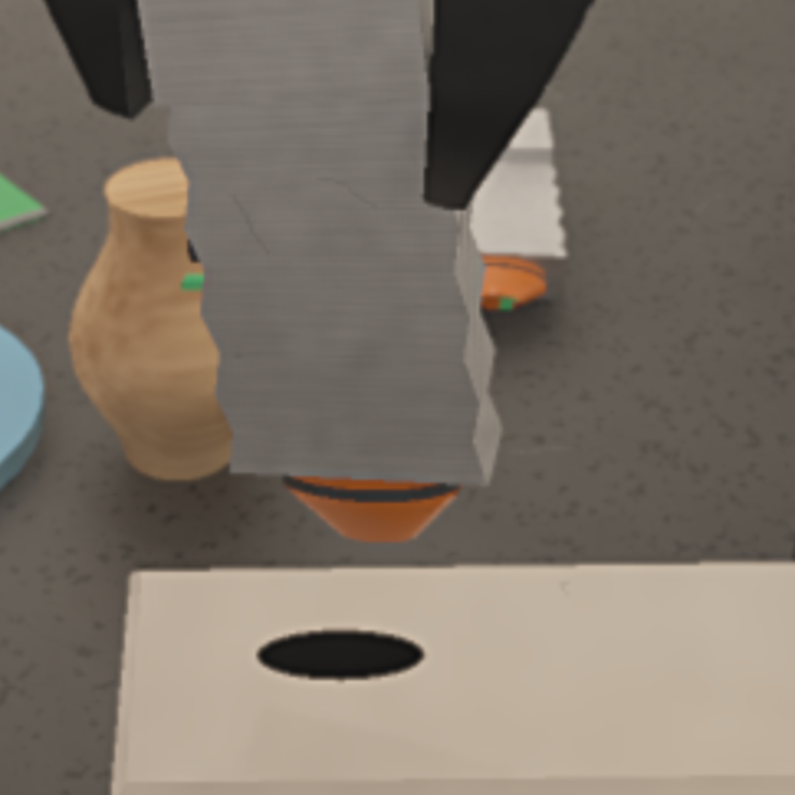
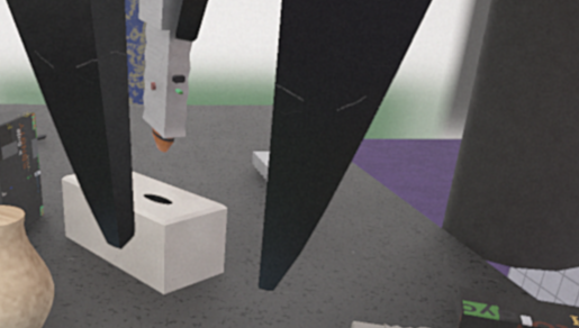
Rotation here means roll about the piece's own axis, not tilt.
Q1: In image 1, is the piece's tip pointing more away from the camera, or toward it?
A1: away
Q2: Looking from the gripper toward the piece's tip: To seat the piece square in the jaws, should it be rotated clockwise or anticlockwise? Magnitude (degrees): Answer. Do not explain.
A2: 9 deg clockwise
